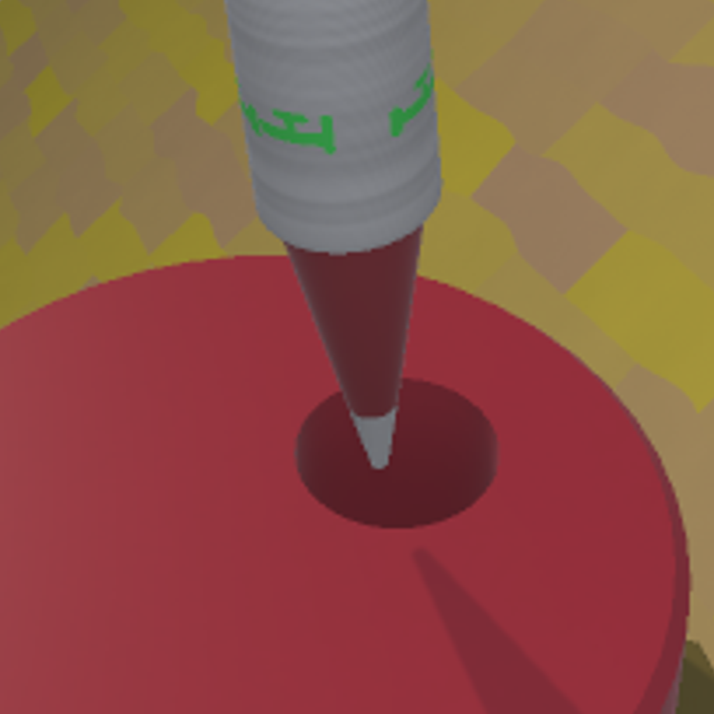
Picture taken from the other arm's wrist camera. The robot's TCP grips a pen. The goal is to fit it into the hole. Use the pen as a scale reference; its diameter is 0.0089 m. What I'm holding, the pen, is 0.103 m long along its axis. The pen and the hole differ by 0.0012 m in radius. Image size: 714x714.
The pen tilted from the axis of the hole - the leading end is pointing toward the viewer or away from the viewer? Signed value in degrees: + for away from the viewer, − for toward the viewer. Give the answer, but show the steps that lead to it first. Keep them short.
Leading end at [379, 461]
20 mm back along its center line: [345, 166]
If it were straight, that would be at [386, 154]
The difference has a component of 10.9 px toward the viewer
At about 12.59 px/mm, that's 10.9 / 12.59 = 0.9 mm
Its tail end leans asin(0.9 / 20) = 3° that way, so its leading end points away from the viewer
Final answer: 3
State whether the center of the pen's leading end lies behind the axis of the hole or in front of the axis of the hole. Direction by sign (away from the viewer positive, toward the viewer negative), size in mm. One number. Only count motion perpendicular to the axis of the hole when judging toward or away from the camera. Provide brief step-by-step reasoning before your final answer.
Leading end at [379, 461], hole at [397, 449]
Gap along the axis ≈ 3.1 mm
Pushed straight in, it lands at [378, 503]
Its miss has a component of 54.3 px toward the viewer
Scale that way ≈ 13.67 px/mm
Offset = 54.3 / 13.67 = 4.0 mm
Final answer: -4.0
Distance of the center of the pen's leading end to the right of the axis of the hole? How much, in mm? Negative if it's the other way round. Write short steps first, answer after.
Leading end at [379, 461], hole at [397, 449]
Gap along the axis ≈ 3.1 mm
Pushed straight in, it lands at [378, 503]
Its miss has a component of 17.1 px to the left
Scale that way ≈ 18.27 px/mm
Offset = 17.1 / 18.27 = 0.9 mm
Final answer: -0.9
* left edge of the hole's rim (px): [294, 448]
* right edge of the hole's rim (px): [499, 451]
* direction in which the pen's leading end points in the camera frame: [0.06, 0.85, 0.52]
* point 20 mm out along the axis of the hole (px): [405, 157]
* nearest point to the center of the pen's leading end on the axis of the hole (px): [398, 408]
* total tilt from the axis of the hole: 6°
